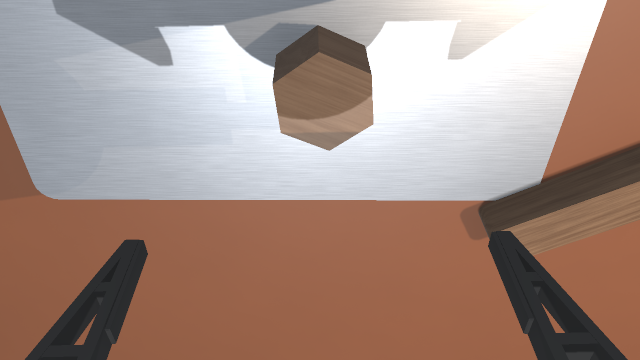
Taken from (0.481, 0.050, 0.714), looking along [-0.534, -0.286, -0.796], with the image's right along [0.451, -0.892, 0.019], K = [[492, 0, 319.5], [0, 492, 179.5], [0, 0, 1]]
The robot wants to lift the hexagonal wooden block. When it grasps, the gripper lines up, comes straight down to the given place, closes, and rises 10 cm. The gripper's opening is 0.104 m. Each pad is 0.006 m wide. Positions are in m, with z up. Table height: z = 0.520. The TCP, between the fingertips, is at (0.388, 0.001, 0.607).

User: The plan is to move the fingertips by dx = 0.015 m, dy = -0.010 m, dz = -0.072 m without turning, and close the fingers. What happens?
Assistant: It's held firmly, and lifts cleanly.

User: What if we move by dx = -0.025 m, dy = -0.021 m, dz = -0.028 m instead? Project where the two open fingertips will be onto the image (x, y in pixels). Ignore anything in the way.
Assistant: (201, 253) and (470, 246)

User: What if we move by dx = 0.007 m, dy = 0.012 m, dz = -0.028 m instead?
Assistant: (139, 161) and (451, 154)

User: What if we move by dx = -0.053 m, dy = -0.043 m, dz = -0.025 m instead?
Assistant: (229, 315) and (474, 309)
